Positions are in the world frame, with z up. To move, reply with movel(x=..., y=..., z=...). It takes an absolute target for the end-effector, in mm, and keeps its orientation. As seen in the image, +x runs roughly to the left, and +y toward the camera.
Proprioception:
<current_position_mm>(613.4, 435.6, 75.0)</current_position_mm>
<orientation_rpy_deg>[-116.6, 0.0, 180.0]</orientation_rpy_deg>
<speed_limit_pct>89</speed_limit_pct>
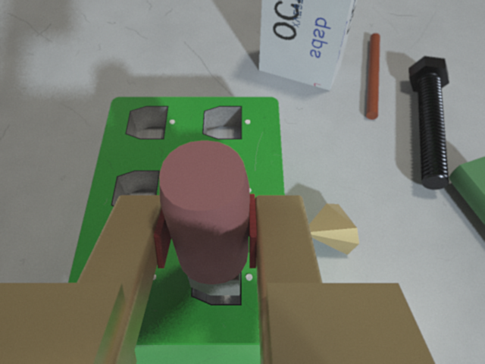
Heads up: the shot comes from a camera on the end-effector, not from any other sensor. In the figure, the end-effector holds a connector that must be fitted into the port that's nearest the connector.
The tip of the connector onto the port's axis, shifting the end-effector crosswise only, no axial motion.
movel(x=613.4, y=435.6, z=75.0)
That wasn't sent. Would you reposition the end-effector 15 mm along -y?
movel(x=613.4, y=420.6, z=75.0)
